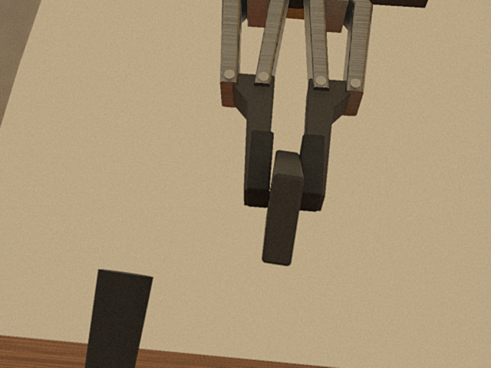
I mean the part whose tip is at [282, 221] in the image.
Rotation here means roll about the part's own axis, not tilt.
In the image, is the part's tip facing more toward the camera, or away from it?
Toward

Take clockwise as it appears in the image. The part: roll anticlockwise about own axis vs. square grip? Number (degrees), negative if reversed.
-4
